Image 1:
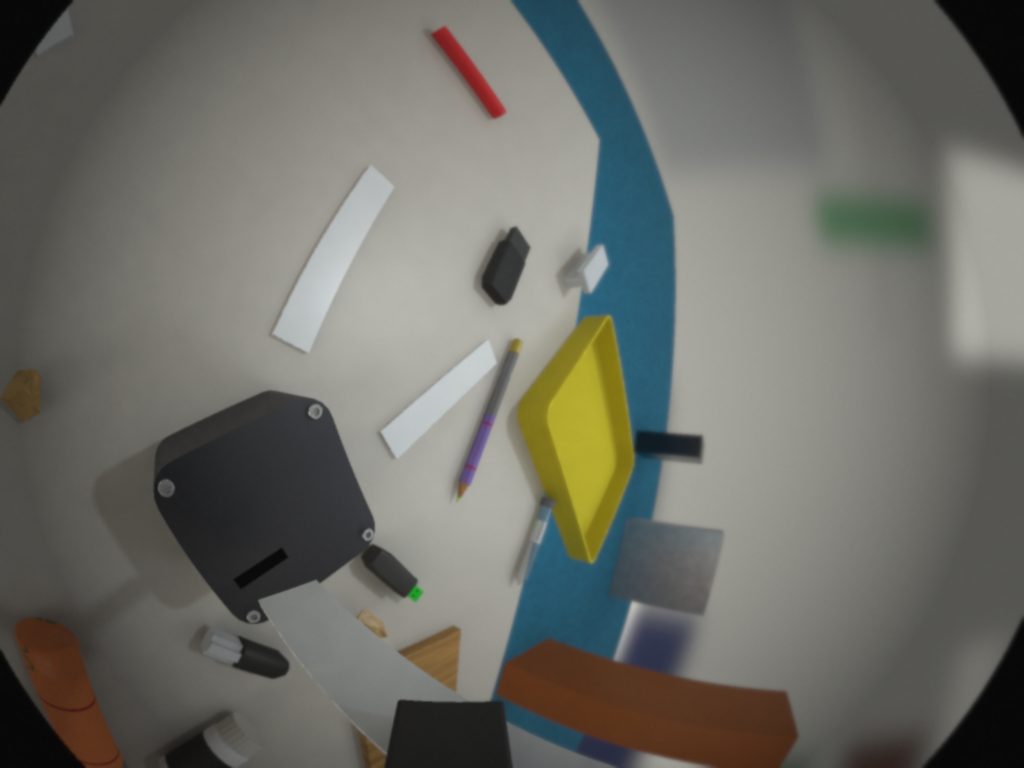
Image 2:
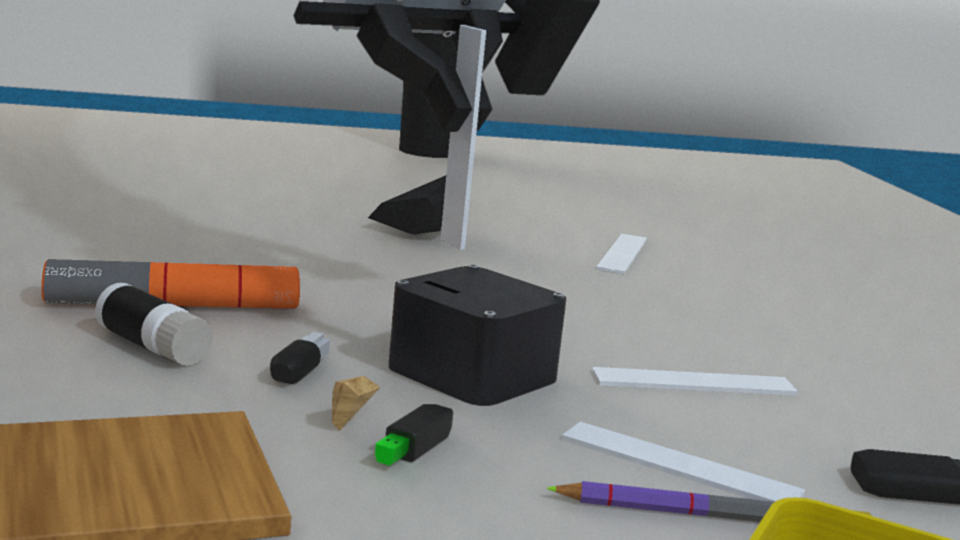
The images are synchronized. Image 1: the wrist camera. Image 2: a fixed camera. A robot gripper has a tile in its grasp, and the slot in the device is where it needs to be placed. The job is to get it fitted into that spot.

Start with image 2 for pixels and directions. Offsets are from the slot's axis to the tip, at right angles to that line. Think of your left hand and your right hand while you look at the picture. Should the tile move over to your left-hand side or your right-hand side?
It should move over to the left-hand side.
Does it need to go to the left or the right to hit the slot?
left
